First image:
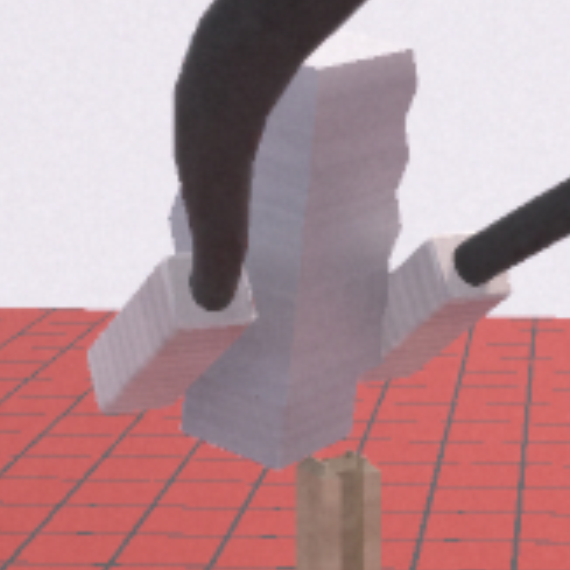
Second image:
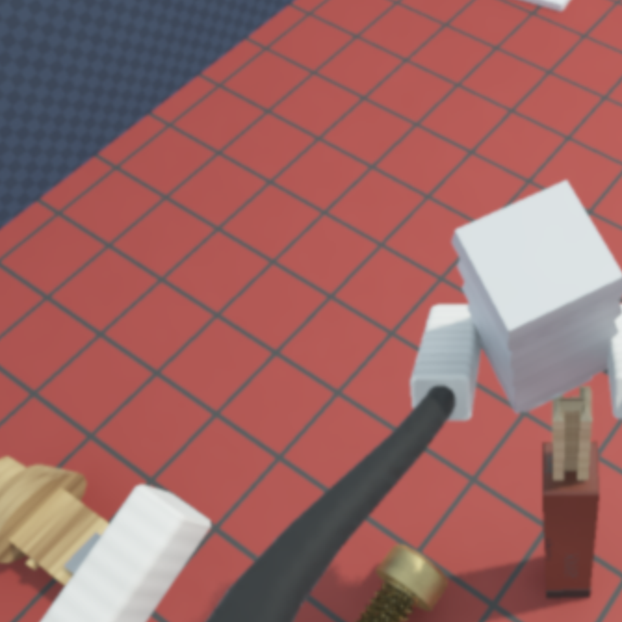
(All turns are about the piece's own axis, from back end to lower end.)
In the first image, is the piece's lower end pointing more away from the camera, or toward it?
away

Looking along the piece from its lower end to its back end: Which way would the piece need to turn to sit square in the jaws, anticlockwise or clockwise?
anticlockwise

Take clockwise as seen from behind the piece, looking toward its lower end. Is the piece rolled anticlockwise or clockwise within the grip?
anticlockwise
